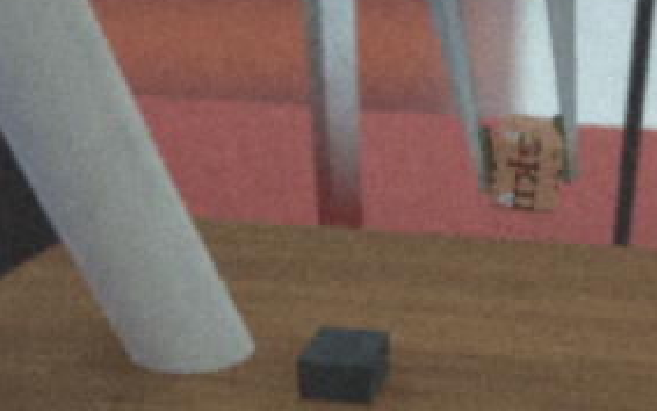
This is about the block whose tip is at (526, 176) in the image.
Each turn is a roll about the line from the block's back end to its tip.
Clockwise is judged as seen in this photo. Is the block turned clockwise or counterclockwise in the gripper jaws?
Clockwise

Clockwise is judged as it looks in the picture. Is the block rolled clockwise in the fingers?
Yes

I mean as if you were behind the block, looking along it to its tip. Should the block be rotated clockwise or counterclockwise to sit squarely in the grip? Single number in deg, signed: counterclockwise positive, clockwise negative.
-15.1

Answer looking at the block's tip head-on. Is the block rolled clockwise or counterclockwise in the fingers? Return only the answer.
Clockwise
